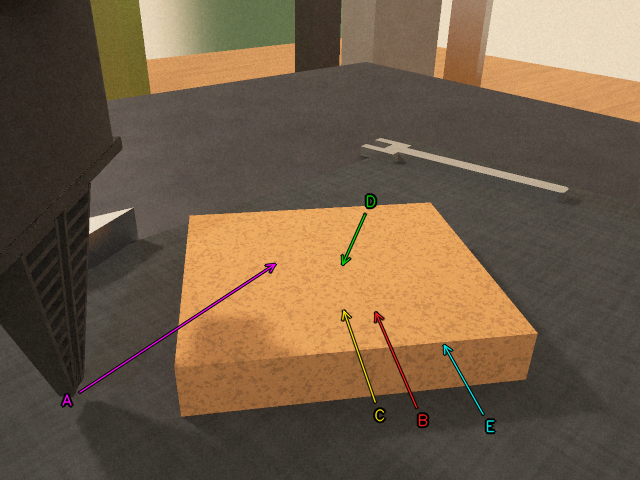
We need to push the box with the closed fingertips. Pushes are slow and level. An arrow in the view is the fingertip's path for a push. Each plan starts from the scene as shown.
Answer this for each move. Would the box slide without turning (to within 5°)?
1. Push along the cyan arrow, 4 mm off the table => No
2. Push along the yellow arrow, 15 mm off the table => Yes
